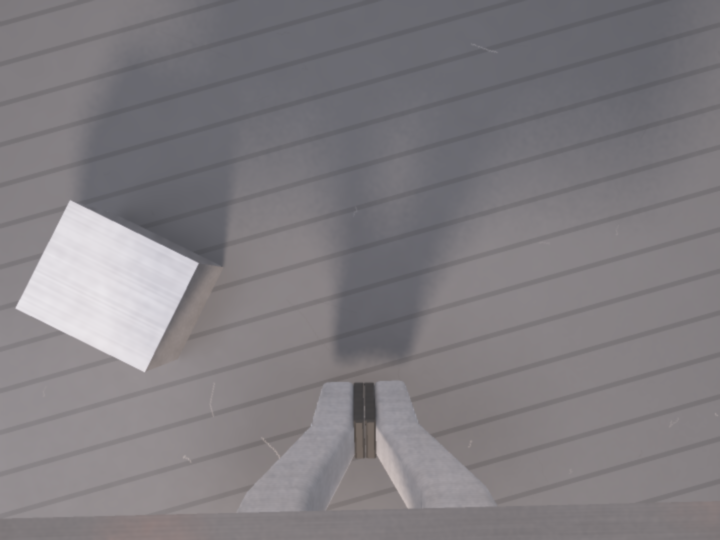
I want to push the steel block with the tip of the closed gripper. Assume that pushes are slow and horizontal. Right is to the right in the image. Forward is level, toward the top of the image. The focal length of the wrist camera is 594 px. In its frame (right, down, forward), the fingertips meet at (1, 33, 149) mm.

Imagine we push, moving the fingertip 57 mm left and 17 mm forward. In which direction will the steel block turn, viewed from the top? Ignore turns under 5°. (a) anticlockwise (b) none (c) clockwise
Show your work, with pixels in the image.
The push goes from (364, 399) to (136, 332).
In the image, it goes mostly left.
The center of mass is at (128, 286).
The push's line passes below the center of mass.
Pushing left, below the center of mass, turns it clockwise.
Answer: c

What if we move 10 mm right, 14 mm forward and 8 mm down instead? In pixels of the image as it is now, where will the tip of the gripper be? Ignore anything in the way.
(400, 339)
